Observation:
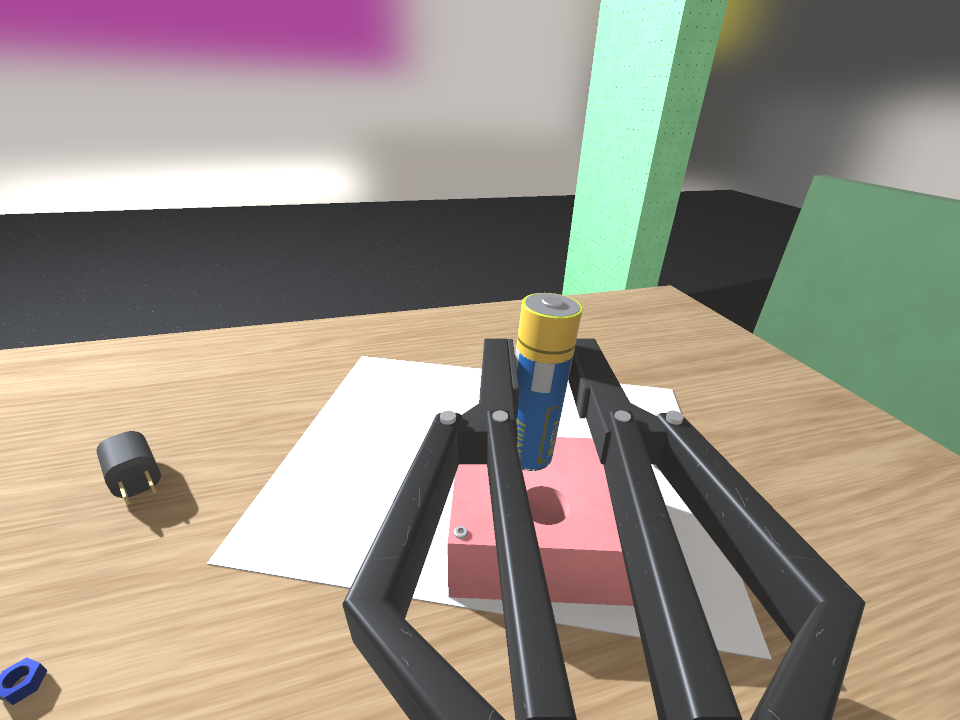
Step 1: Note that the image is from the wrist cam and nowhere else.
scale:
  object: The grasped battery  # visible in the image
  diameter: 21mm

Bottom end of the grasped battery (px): (527, 453)
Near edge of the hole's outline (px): (542, 524)
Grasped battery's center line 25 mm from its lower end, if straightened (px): (532, 407)

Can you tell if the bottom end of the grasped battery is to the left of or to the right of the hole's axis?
Left
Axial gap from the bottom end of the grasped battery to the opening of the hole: 38.8 mm

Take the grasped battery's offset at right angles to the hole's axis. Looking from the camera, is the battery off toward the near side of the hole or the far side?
Near side

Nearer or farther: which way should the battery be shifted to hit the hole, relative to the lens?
Farther
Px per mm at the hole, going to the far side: 1.6
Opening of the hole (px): (544, 504)

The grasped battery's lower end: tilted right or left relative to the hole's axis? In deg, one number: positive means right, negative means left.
-2.2

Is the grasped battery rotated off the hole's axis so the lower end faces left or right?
Left
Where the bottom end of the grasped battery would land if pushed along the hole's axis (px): (520, 514)
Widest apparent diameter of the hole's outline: 50 px
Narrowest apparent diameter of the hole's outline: 38 px
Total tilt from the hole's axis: 2.2°
